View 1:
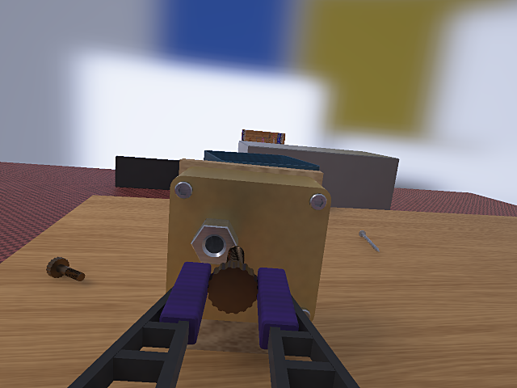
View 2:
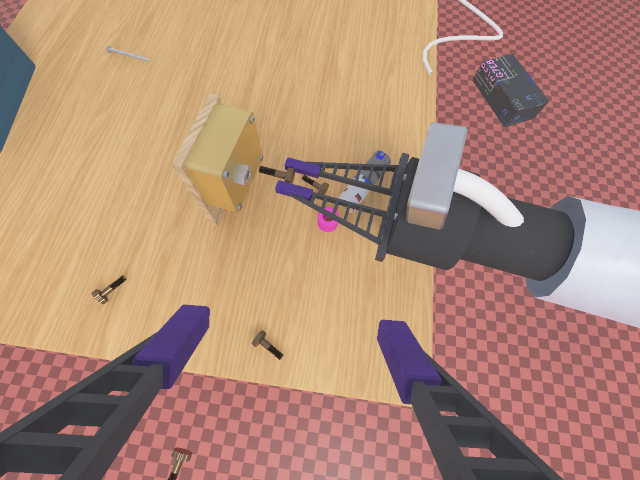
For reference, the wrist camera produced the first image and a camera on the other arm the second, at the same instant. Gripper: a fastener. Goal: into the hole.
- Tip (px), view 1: (236, 253)
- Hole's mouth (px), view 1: (214, 245)
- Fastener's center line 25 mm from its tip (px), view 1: (233, 287)
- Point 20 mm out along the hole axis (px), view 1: (208, 268)
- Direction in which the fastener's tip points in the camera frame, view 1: [-0.03, -0.21, 0.98]
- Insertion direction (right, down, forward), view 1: [-0.03, -0.21, 0.98]
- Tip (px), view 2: (259, 169)
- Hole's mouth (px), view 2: (248, 175)
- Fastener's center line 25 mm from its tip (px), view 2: (289, 177)
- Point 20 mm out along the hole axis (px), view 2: (272, 182)
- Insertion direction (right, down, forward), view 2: [-0.96, -0.27, 0.09]
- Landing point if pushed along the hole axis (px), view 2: (252, 166)
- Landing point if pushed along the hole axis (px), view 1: (236, 246)
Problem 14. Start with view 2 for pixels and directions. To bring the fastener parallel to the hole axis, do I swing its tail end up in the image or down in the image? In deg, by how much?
0 degrees
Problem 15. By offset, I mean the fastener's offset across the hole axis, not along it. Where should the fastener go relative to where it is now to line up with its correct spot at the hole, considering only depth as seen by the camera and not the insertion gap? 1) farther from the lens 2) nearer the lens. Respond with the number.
2
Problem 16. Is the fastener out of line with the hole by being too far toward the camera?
No
